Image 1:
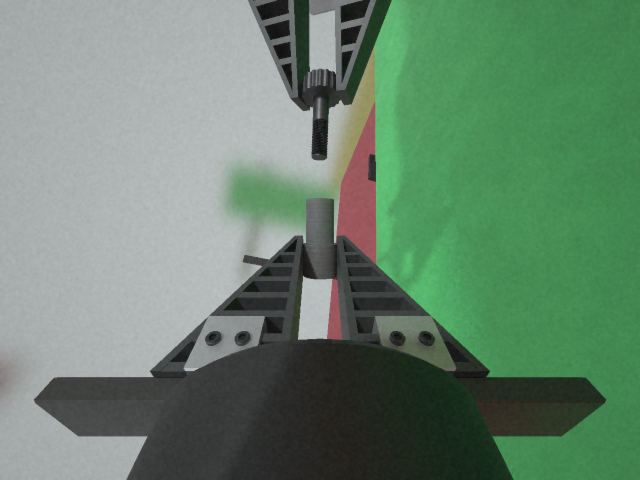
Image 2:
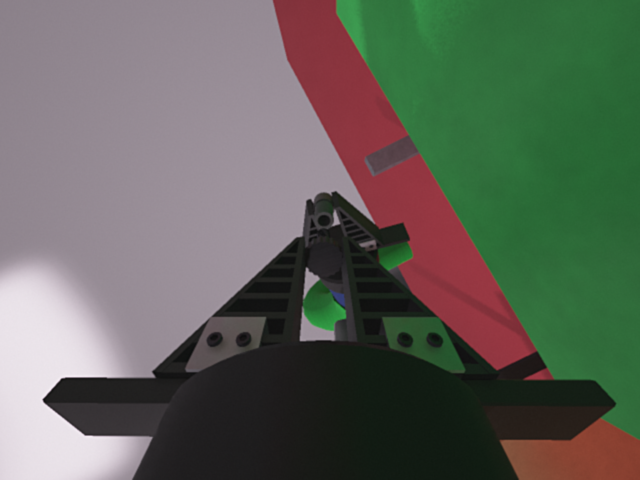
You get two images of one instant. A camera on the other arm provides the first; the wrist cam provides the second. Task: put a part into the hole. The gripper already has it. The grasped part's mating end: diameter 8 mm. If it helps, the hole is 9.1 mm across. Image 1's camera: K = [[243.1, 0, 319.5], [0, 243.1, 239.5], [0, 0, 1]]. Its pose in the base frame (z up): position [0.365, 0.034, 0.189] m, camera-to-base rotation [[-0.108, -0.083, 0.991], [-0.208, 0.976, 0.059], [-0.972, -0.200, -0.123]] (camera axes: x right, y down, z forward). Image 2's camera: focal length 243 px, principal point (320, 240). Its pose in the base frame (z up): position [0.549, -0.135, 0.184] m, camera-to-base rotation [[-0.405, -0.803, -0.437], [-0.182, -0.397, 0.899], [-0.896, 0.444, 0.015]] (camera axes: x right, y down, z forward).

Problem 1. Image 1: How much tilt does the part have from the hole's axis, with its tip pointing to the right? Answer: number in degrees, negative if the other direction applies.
-2

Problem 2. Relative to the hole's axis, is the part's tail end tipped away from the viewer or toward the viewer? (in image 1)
Away

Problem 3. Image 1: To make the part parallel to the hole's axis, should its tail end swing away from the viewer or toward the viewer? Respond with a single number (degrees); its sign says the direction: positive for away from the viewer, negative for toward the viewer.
-7
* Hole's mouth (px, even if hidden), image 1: (320, 199)
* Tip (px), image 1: (319, 157)
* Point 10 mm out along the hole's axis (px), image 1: (320, 178)
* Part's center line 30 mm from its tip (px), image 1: (321, 97)
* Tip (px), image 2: (323, 233)
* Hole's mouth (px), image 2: (324, 220)
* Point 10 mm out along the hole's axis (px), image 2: (324, 226)
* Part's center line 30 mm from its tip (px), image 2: (323, 253)
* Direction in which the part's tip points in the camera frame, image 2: [0.01, -0.36, 0.93]
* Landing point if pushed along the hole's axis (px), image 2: (323, 220)
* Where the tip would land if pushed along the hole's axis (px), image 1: (319, 199)
